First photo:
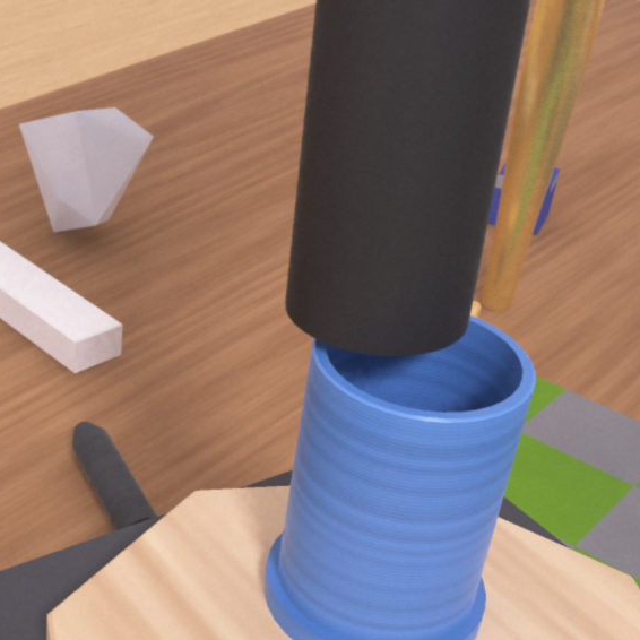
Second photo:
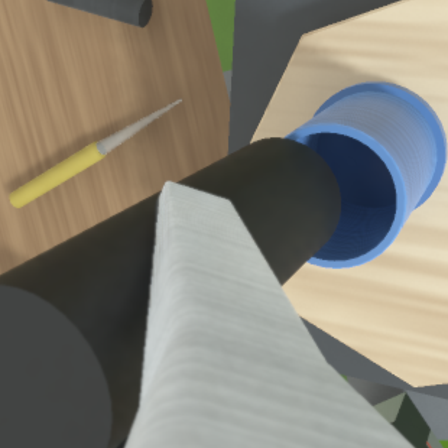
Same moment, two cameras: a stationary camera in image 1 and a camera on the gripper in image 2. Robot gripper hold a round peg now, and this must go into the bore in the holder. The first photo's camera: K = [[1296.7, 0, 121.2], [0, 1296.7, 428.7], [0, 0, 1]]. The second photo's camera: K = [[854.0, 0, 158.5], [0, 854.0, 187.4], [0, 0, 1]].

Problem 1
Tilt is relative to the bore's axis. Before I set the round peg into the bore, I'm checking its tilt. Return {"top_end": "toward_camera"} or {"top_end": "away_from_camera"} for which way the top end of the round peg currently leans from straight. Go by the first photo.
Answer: {"top_end": "away_from_camera"}

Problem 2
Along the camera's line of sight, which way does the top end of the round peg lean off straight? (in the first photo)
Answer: Away from the camera

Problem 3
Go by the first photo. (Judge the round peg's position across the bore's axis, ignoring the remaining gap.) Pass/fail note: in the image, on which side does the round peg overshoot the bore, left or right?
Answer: Left

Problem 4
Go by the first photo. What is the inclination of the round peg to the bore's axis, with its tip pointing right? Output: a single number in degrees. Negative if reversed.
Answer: 2

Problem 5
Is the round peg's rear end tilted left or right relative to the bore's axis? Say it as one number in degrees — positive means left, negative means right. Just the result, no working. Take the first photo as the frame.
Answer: 2

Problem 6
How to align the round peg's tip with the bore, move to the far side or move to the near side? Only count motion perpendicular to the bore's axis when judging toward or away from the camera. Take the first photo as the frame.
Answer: near side

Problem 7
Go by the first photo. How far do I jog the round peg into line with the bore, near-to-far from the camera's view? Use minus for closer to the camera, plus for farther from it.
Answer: -6.4 mm
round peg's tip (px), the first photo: [376, 310]
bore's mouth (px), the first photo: [423, 356]
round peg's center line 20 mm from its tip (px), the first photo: [393, 189]
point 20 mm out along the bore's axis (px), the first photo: [448, 237]
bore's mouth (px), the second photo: [328, 197]
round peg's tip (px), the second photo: [279, 199]
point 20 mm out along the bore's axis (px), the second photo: [303, 224]
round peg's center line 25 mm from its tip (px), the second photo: [235, 231]
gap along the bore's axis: 2.7 mm
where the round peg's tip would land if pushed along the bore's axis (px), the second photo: [283, 195]
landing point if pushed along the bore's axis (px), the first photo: [373, 325]
